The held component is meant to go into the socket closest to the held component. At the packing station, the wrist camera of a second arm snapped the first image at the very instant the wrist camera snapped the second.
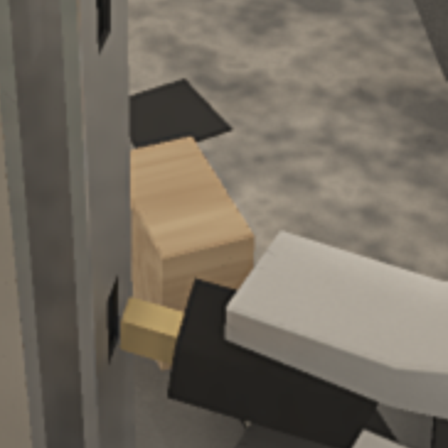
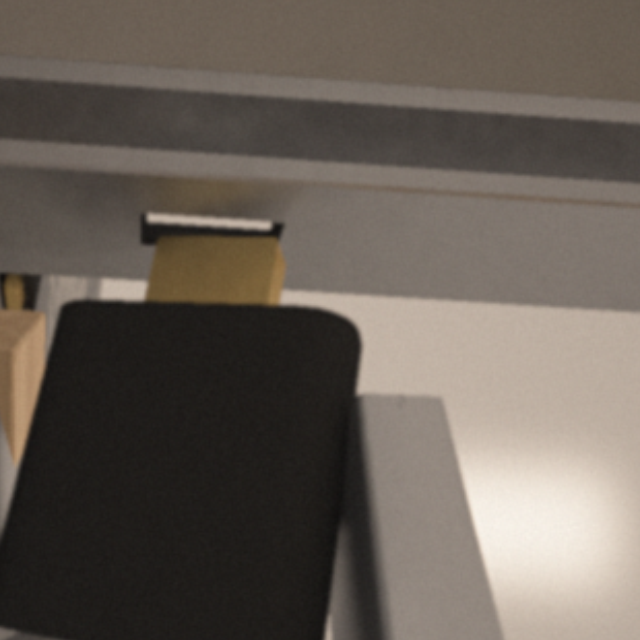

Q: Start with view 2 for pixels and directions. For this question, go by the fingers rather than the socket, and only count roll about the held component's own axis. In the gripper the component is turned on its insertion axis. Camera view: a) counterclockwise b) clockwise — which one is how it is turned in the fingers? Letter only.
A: a

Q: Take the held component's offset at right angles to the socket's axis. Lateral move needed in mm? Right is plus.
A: -1.5 mm

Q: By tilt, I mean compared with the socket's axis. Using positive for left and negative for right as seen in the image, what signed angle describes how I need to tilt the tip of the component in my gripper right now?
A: 8°

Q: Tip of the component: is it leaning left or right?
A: Right.

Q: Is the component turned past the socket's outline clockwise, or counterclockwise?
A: counterclockwise

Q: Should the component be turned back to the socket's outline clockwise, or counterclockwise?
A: clockwise

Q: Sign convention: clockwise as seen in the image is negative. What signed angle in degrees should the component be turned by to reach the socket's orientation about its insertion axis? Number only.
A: -21

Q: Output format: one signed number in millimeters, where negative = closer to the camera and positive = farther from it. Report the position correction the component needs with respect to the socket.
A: 1.5

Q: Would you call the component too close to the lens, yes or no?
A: Yes

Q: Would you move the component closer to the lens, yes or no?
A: No
